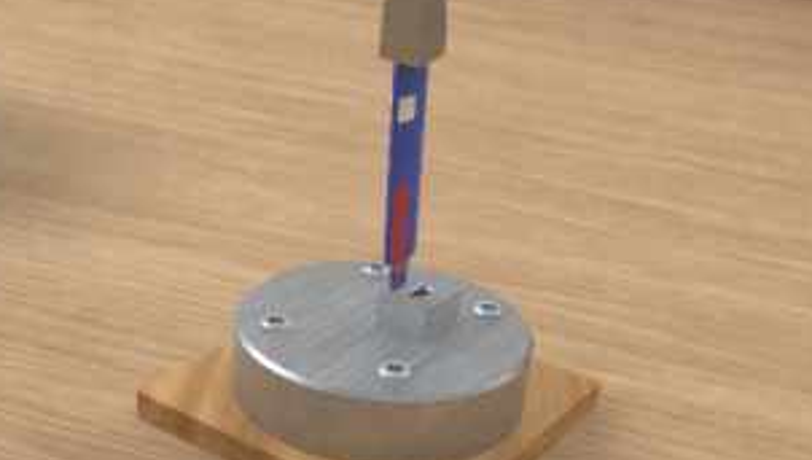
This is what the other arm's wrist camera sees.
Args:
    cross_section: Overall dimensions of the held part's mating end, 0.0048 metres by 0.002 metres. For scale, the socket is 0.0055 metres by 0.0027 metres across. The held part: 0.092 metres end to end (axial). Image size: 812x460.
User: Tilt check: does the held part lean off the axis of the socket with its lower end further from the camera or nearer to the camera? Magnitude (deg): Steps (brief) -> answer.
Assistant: If it were straight, the held part would be seen about 65° from end-on
It's seen about 60° from end-on
Its rear end leans 65 - 60 = 5° nearer to the camera, so its lower end points further from the camera
So: Further, 5 deg
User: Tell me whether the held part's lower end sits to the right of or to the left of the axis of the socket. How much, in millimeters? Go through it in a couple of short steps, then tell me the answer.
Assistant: Lower end at (397, 285), socket at (420, 291)
Gap along the axis ≈ 1.8 mm
Pushed straight in, it lands at (397, 293)
Its miss has a component of 23.3 px to the left
Scale that way ≈ 5.11 px/mm
Offset = 23.3 / 5.11 = 4.6 mm
So: Left, 4.6 mm
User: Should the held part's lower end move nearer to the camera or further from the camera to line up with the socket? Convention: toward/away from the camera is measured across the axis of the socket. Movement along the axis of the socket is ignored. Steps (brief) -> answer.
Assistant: Lower end at (397, 285), socket at (420, 291)
Gap along the axis ≈ 1.8 mm
Pushed straight in, it lands at (397, 293)
Its miss has a component of 4.3 px nearer to the camera
Scale that way ≈ 2.18 px/mm
Offset = 4.3 / 2.18 = 2.0 mm
So: Further
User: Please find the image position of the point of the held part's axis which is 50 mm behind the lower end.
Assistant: (413, 35)
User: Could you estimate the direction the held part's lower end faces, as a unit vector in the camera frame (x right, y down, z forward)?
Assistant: [-0.04, 0.86, 0.51]
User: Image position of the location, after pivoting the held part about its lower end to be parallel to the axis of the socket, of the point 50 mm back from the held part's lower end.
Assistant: (424, 30)
